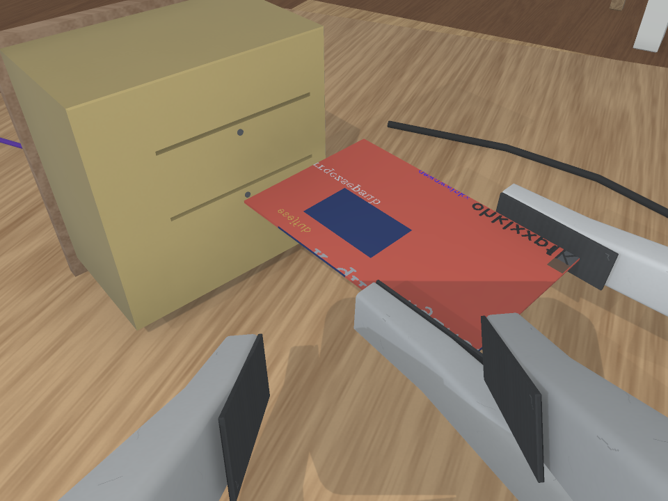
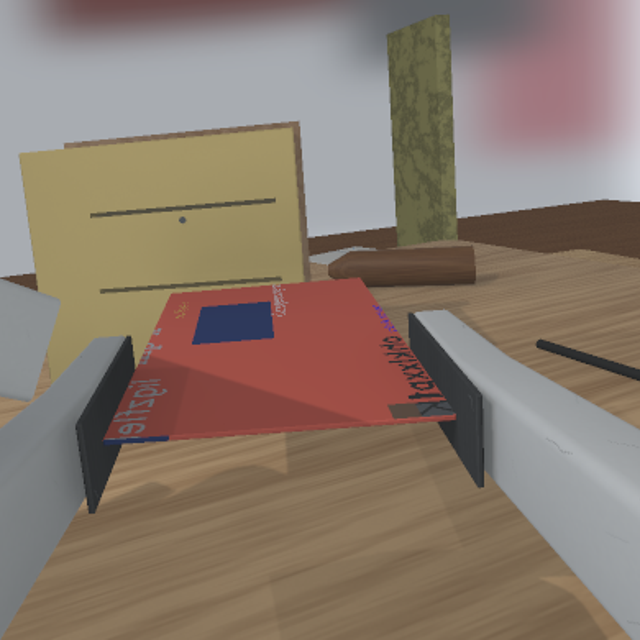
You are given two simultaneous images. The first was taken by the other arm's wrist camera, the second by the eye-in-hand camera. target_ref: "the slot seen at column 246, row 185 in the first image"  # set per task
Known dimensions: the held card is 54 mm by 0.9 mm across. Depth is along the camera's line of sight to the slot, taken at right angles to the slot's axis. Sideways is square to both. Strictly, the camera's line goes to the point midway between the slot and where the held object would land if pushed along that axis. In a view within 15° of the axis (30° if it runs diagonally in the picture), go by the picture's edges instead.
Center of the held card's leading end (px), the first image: (307, 168)
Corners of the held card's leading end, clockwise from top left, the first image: (247, 198), (360, 139), (360, 141), (247, 200)
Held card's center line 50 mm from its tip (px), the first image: (421, 240)
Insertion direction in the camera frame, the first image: [-0.65, -0.49, 0.57]
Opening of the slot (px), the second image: (189, 285)
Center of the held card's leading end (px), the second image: (264, 286)
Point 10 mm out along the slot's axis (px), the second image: (184, 293)
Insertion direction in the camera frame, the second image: [0.09, -0.16, 0.98]
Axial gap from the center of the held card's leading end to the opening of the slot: 3.7 mm
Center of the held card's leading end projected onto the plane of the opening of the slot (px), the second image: (265, 284)
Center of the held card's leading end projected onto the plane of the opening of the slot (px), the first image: (300, 163)
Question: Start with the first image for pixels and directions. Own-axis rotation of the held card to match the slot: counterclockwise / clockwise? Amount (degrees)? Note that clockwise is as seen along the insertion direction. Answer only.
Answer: 0 degrees
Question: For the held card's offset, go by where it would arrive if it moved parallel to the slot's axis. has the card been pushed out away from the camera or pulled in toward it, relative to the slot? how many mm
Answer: pushed out away from the camera, 15.4 mm
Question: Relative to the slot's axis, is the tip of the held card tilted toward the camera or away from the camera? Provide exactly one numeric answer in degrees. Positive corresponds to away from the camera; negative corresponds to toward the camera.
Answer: -3
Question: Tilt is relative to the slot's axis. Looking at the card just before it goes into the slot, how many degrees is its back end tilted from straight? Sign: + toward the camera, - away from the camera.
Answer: -3°
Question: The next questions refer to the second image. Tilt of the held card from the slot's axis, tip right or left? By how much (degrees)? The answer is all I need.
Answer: Left, 3 degrees
